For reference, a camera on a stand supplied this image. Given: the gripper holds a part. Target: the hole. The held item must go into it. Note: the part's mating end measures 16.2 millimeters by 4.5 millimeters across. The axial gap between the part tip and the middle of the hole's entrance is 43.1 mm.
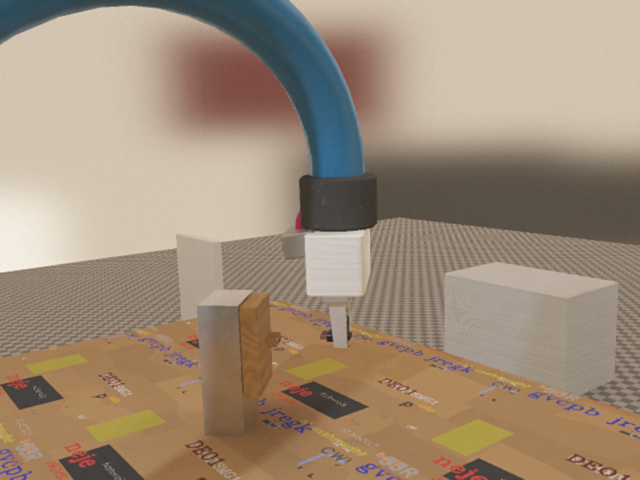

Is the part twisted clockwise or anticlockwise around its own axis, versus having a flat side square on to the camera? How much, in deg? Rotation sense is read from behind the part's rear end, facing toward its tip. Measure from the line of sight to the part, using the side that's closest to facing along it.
Hard to tell from this view: probably between 1° anticlockwise and 31° anticlockwise. I'd look again from closer, or from another side.
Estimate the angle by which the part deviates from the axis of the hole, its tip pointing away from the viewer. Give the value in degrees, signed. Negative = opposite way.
7
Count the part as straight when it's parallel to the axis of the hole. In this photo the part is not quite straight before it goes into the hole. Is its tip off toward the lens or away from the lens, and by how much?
Away from the lens, 7°
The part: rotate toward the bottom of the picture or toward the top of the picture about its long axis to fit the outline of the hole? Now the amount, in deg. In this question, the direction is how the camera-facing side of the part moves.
Hard to tell from this view: somewhere between 9° up and 20° down. I'd look again from closer, or from another side.
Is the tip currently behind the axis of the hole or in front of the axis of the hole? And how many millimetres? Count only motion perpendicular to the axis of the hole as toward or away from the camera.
Can't tell exactly from this view: probably between 7 mm in front and 14 mm behind. A closer look or another angle would help.
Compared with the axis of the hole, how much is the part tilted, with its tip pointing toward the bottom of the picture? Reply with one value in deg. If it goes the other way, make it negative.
-2
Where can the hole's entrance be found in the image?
(278, 339)
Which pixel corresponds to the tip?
(321, 334)
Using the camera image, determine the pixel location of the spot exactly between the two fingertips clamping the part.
(342, 342)
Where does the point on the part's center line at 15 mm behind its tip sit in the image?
(336, 335)
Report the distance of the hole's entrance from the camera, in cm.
67.2 cm
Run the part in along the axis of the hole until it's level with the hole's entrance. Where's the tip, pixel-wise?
(279, 334)
